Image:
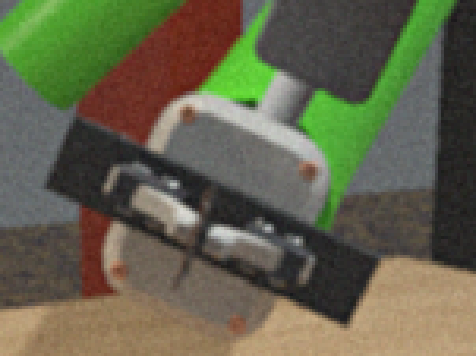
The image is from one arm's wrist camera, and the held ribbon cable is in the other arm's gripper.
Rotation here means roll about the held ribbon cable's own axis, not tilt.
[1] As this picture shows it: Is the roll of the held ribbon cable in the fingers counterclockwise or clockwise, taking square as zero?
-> Counterclockwise
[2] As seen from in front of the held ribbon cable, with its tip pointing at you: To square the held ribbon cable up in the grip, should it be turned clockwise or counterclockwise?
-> Clockwise
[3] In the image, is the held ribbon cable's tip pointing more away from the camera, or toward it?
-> Toward
